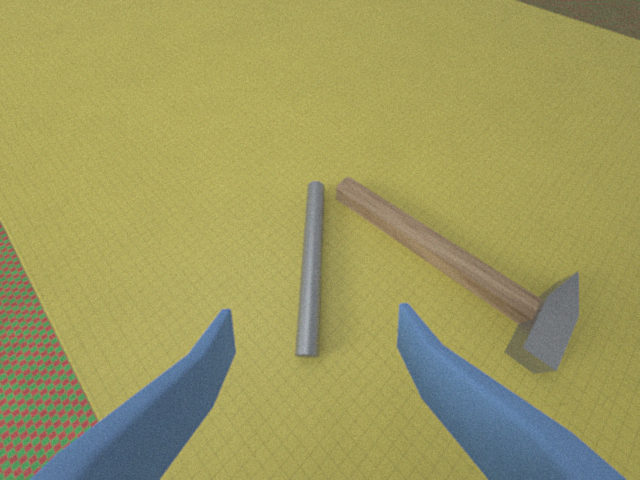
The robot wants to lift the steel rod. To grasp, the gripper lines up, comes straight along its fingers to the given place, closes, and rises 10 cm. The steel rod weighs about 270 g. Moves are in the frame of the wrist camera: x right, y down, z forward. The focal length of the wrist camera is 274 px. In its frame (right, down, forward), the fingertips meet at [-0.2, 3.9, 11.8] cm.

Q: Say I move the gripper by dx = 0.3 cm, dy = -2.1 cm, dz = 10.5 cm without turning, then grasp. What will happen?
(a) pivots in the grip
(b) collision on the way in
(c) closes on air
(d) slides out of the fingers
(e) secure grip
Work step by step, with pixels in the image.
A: Open fingertips: [278, 263] and [365, 260]
Their height above the table: 1.3 cm
Way in: clear.
The fingers overlap it by 1.7 cm from their tips.
Width at the pads: 1.6 cm
Once gripped, the pads press on it head-on.
Weight: about 270 g
Center of mass: [312, 257]
The pads can hold that.
Answer: e
